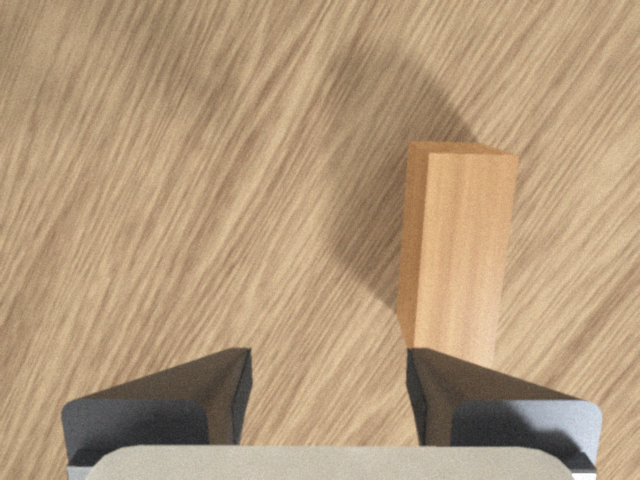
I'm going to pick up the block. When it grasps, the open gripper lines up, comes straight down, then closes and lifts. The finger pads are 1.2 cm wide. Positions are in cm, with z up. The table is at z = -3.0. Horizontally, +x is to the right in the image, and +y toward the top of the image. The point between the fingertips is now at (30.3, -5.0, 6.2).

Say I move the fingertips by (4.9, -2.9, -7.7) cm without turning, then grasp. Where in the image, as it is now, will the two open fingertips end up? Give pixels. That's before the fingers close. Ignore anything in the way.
(386, 338) and (487, 338)

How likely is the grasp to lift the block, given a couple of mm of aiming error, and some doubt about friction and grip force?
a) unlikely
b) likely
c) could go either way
b

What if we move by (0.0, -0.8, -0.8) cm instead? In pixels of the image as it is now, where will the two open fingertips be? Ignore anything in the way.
(256, 376) and (401, 376)

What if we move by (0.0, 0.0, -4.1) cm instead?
(267, 310) and (390, 310)
